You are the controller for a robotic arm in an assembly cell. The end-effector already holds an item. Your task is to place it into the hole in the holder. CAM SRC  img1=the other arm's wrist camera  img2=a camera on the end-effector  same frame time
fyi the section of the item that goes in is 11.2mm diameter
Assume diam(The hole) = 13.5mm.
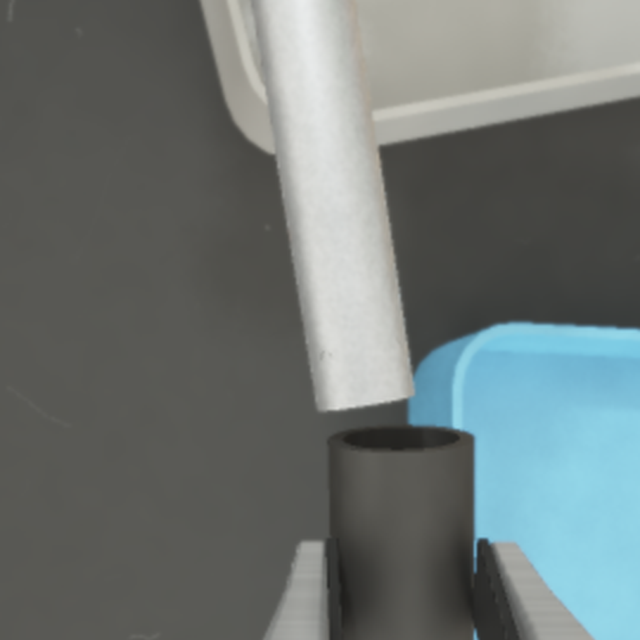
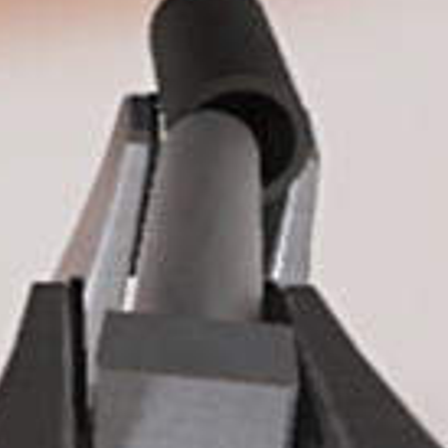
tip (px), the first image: [366, 402]
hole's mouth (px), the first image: [401, 438]
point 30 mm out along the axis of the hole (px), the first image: [398, 165]
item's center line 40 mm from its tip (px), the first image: [309, 38]
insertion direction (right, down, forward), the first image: [0.03, 0.97, 0.24]
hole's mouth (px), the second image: [239, 142]
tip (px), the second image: [208, 159]
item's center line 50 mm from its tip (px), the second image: [196, 330]
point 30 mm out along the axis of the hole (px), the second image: [274, 261]
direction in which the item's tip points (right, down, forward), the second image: [0.13, -0.32, 0.94]
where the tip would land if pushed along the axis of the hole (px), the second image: [205, 144]
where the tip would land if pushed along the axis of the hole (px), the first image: [366, 440]

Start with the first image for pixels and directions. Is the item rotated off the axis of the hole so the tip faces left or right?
right

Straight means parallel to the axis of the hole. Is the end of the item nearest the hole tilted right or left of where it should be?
right

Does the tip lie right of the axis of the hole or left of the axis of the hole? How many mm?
left, 4.0 mm

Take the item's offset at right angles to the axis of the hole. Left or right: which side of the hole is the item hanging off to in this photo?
left

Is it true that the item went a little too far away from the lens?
No

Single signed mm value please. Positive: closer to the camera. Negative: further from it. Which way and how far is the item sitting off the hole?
0.9

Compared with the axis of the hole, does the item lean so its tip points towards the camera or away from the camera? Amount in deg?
towards, 6°

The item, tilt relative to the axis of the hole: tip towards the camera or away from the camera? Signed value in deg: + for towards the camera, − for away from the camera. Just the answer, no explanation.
6

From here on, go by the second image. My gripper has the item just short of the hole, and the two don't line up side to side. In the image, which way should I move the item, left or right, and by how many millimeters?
Right, 3.9 mm
